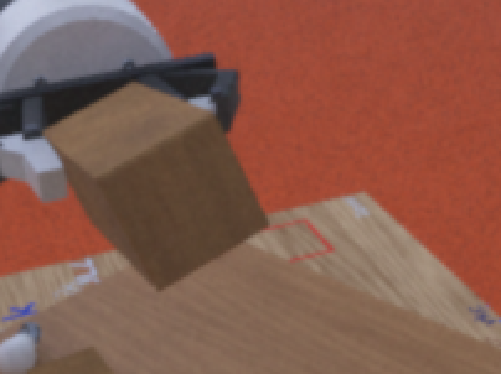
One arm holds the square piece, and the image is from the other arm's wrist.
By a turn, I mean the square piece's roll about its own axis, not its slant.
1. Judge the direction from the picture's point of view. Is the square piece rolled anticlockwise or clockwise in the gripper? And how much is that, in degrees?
Anticlockwise, 17°

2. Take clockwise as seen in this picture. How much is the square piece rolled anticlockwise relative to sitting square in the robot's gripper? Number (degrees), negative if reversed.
17

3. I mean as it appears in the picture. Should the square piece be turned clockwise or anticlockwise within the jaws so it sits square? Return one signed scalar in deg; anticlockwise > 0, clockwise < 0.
-17

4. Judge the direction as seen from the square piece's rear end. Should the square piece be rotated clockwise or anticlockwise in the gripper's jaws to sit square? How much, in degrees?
Anticlockwise, 17°
